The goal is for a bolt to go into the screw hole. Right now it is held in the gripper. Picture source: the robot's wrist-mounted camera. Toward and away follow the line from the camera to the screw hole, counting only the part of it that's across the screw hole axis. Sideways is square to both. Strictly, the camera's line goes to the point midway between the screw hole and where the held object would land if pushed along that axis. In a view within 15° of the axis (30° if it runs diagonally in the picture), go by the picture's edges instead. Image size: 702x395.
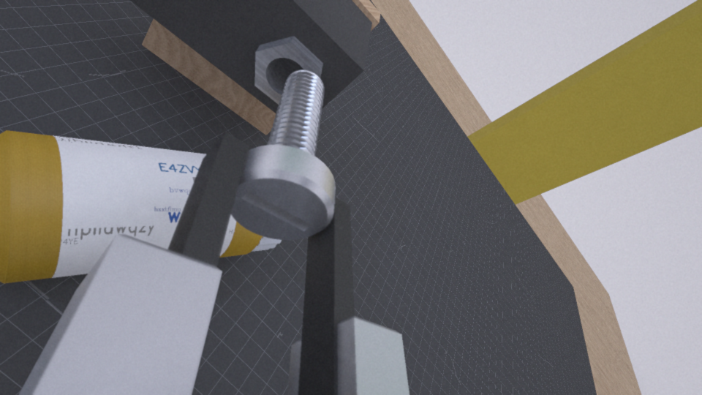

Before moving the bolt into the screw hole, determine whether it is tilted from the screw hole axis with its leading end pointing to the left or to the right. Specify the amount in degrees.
5° left

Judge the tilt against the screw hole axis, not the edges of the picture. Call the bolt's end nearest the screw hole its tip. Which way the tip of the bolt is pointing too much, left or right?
It points too much to the left.
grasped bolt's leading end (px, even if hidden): (305, 87)
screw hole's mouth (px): (286, 78)
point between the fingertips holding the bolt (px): (282, 182)
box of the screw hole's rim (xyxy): [265, 57, 307, 96]
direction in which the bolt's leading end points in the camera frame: [0.03, -0.76, 0.65]
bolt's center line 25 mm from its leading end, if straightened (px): (290, 124)
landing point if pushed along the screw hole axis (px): (305, 85)
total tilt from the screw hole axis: 5°
